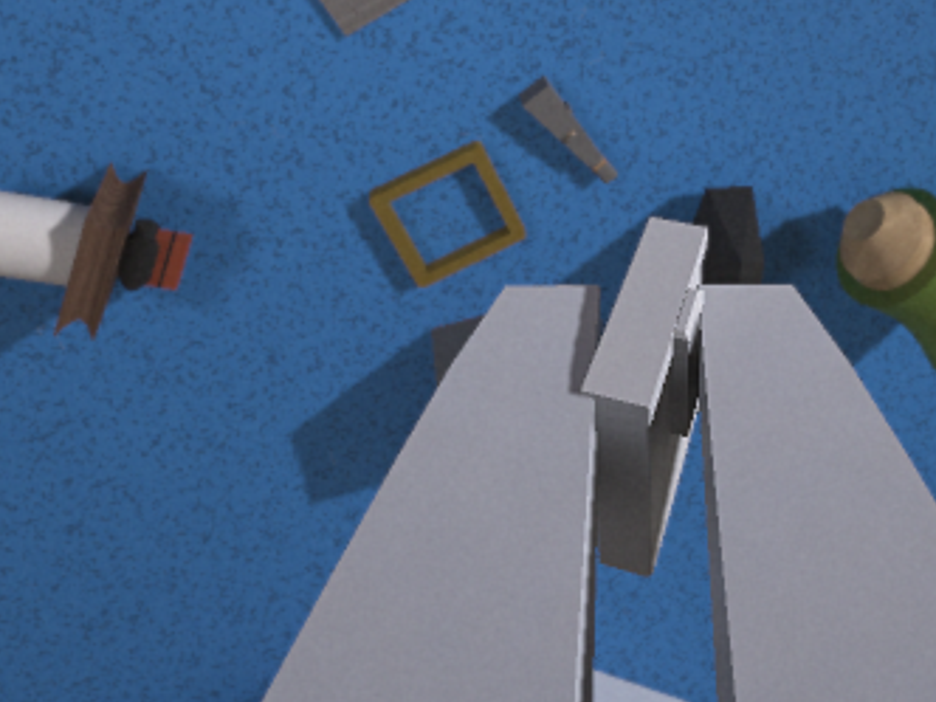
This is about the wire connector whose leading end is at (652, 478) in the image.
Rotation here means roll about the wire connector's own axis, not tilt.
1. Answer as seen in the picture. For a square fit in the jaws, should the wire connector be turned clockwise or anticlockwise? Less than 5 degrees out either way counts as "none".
anticlockwise
